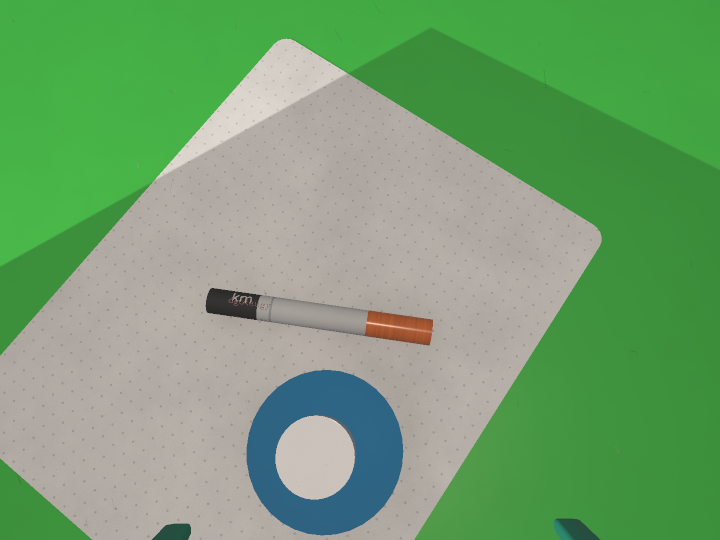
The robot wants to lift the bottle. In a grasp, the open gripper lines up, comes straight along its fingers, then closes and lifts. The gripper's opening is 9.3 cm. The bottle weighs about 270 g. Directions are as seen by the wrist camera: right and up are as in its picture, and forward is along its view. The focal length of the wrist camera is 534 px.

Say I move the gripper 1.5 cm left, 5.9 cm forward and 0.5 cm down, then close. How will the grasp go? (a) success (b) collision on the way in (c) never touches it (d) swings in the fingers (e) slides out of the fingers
a
